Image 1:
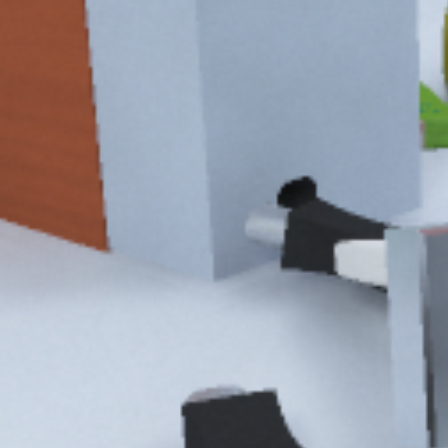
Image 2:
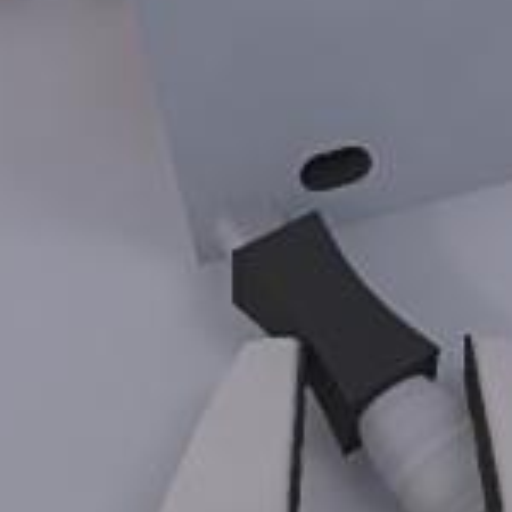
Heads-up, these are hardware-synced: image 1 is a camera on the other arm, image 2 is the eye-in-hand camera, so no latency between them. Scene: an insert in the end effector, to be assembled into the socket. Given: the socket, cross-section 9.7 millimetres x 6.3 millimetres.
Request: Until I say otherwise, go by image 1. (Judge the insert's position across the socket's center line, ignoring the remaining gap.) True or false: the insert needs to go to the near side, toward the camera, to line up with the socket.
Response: False
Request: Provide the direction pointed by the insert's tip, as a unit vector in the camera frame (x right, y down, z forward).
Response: [-0.88, -0.31, 0.37]
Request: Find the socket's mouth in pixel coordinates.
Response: (297, 196)
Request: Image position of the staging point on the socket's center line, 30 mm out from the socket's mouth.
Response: (433, 232)
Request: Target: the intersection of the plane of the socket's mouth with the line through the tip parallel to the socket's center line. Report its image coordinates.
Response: (241, 217)
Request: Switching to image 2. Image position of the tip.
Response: (243, 216)
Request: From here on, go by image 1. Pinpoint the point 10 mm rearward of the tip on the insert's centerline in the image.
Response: (313, 236)
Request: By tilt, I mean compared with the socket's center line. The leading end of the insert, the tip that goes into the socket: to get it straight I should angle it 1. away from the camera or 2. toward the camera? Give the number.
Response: 1
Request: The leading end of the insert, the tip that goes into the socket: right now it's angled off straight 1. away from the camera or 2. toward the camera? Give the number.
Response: 2
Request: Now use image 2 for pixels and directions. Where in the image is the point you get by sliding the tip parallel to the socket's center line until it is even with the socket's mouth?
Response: (238, 197)
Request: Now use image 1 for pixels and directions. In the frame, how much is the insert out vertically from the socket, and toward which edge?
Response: 5.7 mm, toward the bottom edge
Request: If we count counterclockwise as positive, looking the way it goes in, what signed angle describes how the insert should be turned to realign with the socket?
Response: 6.4°
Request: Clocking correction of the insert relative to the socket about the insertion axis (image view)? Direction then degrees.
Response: CCW 6.4 deg
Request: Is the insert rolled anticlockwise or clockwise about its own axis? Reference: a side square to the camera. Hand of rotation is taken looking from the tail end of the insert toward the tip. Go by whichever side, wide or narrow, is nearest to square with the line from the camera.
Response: anticlockwise
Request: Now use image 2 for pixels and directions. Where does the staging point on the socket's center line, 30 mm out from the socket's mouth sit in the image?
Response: (407, 348)
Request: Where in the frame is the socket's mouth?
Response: (335, 169)
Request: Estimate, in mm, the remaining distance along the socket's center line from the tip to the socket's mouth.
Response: 3.7 mm
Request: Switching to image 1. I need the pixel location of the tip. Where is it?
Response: (257, 221)
